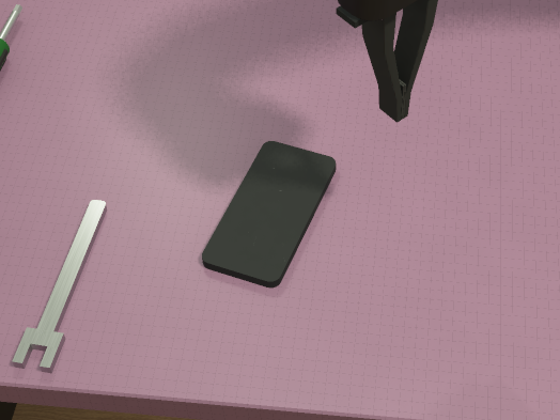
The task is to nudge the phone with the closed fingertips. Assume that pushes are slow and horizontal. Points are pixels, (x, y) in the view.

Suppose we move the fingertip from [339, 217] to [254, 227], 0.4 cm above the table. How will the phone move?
It slides, and turns clockwise by about 30° (seen from above).
